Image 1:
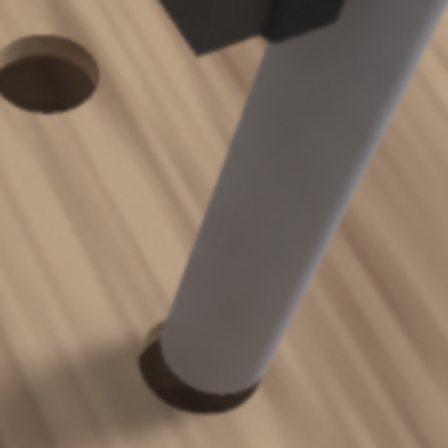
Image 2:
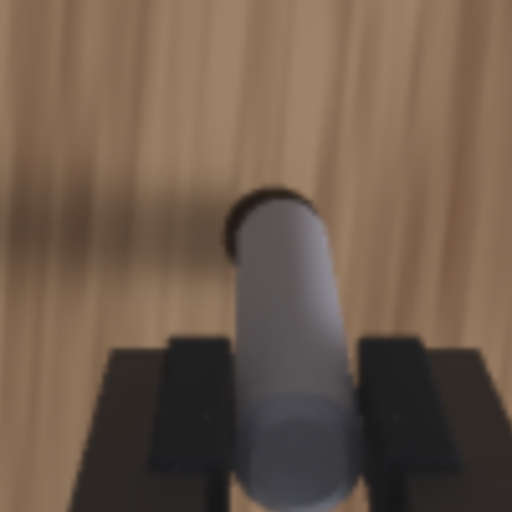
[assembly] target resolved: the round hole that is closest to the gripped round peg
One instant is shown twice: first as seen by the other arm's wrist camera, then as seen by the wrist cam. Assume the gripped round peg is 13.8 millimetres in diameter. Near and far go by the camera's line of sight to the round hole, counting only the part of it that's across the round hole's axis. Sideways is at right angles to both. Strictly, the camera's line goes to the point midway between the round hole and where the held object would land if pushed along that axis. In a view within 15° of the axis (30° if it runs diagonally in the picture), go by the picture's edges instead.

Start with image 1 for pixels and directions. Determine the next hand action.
Tilt the gripped round peg's tail end 3 deg left and 4 deg farther from the camera, pivoting on its tip. Shift the gripped round peg 1.2 mm left and 0.7 mm closer to the camera. Then slide it straight in.
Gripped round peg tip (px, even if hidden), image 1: (212, 353)
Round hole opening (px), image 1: (199, 363)
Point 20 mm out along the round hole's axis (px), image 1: (228, 271)
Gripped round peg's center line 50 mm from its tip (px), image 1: (314, 115)
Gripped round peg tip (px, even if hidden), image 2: (282, 240)
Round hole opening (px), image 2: (273, 236)
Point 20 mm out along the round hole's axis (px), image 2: (276, 259)
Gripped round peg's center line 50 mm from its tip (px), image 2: (289, 336)
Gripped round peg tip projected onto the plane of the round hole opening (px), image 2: (281, 238)
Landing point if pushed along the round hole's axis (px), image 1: (210, 361)
